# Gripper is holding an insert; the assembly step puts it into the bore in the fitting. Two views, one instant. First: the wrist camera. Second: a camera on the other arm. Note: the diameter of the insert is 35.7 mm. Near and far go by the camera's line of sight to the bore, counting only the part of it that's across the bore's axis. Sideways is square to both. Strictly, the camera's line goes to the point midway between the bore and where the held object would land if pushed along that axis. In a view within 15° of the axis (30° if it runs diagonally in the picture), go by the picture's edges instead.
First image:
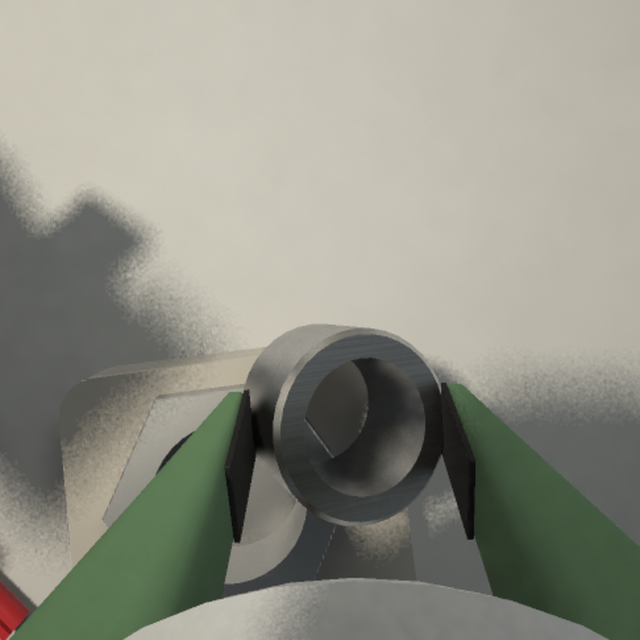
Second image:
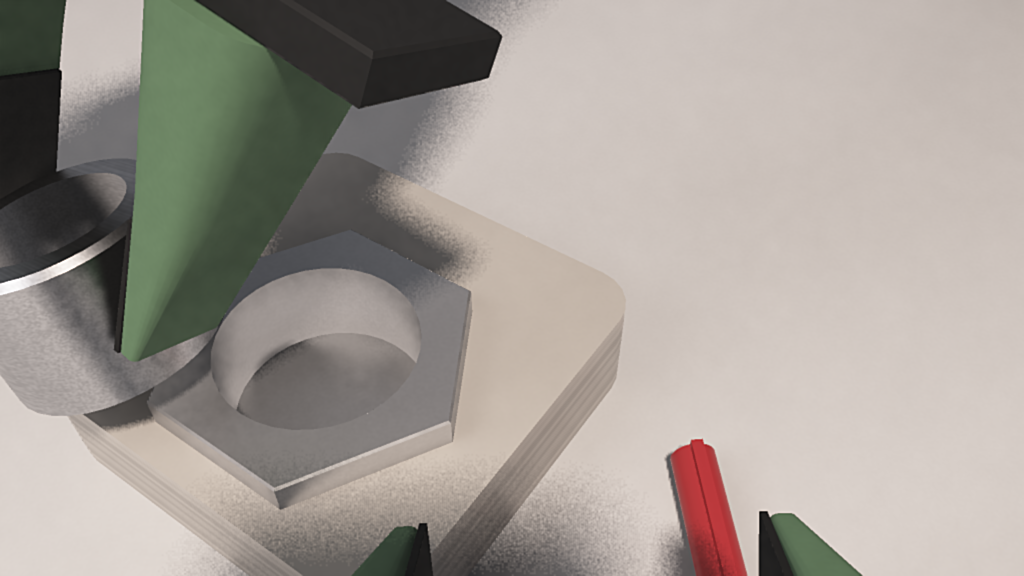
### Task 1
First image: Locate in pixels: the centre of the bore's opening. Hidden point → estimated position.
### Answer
(229, 502)
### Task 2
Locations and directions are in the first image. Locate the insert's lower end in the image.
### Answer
(318, 404)
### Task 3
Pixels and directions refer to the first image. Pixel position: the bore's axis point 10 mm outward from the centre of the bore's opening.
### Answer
(226, 520)
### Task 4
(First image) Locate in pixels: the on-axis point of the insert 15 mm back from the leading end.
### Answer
(346, 416)
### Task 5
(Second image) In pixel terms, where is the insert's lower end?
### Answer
(123, 337)
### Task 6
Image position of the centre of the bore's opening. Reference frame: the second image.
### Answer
(317, 342)
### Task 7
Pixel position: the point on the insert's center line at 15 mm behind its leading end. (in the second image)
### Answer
(77, 265)
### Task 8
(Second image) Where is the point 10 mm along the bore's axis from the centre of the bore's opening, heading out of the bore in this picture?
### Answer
(307, 304)
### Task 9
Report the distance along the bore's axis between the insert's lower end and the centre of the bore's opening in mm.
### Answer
6.4 mm
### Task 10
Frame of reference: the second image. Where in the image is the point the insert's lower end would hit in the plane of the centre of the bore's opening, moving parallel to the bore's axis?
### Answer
(135, 361)
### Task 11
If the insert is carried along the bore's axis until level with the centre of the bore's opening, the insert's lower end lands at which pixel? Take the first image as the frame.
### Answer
(316, 398)
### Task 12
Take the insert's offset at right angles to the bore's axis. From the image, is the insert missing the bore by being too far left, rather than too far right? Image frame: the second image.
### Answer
Yes
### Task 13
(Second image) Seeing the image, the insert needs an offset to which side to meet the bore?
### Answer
The right
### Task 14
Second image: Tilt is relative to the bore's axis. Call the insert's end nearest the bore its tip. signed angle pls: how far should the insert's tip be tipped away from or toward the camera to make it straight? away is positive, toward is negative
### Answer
+15°
